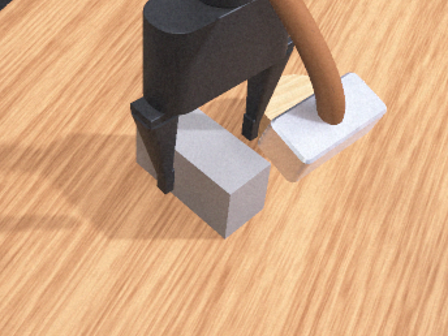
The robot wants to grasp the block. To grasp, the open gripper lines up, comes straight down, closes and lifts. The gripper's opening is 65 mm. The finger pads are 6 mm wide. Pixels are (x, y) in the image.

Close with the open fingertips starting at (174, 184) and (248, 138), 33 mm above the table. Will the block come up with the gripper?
Yes.
